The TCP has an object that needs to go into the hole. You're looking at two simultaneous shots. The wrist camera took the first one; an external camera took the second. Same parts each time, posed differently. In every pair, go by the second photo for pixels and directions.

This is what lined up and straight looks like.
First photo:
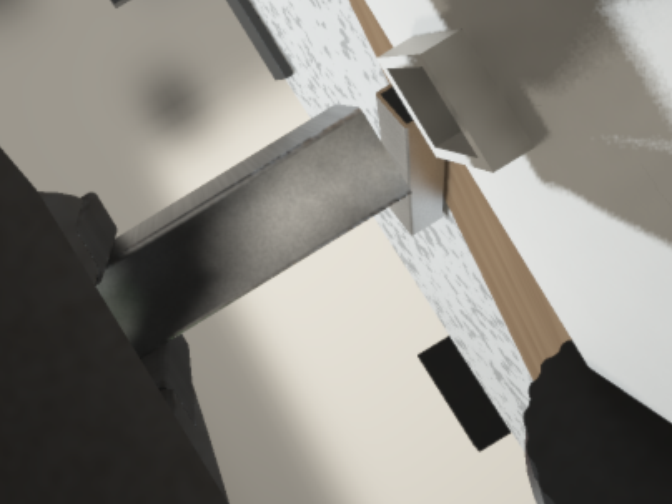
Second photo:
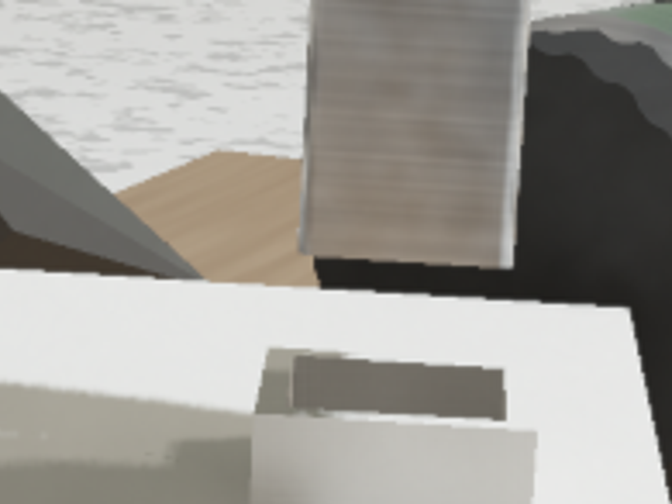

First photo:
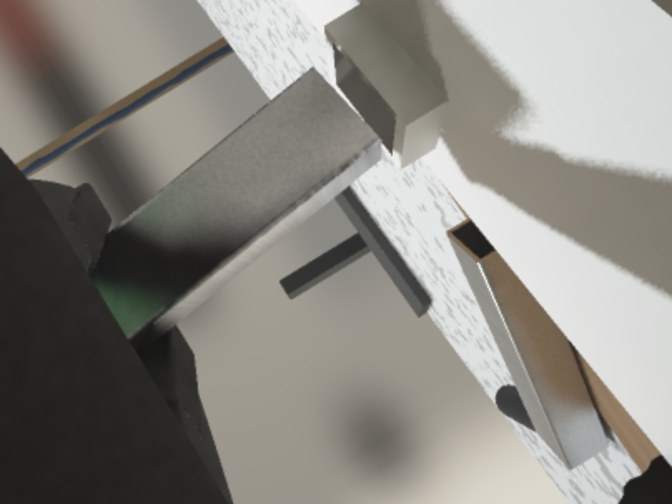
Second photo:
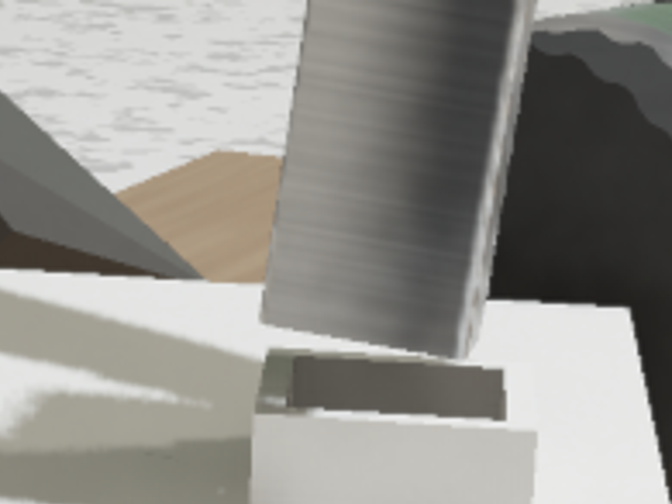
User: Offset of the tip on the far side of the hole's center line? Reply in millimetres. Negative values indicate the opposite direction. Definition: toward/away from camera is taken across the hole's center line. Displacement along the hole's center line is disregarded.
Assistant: 1
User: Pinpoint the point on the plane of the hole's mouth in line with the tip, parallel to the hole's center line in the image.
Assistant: (368, 380)
